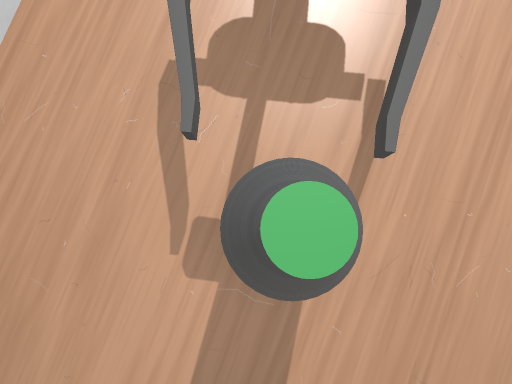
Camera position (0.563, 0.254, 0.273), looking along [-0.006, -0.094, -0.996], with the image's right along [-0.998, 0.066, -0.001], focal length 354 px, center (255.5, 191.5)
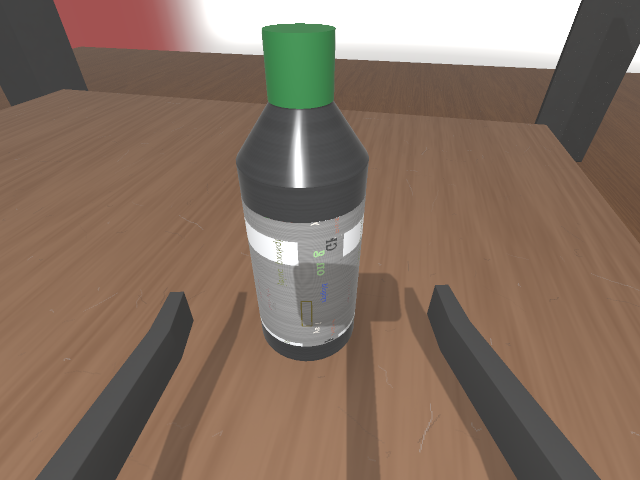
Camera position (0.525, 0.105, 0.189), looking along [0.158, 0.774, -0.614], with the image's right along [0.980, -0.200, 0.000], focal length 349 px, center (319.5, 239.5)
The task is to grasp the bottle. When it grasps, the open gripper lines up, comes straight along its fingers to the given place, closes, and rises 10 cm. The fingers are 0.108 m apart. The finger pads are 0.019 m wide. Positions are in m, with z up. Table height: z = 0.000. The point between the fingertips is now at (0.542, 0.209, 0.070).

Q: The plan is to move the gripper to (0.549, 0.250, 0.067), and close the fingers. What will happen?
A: It's held firmly, and lifts cleanly.
